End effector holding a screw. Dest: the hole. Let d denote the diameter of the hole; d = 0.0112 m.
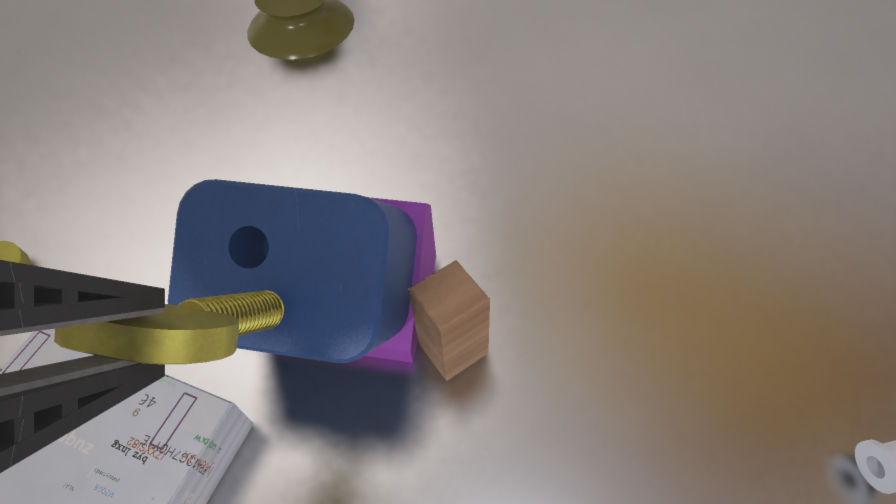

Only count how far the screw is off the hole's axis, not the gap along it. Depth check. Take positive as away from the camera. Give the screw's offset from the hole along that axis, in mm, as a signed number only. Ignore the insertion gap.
-4.6

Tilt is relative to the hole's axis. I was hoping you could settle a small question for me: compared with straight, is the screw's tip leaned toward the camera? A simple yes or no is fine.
Yes

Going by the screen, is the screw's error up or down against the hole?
The error is down on the screen.
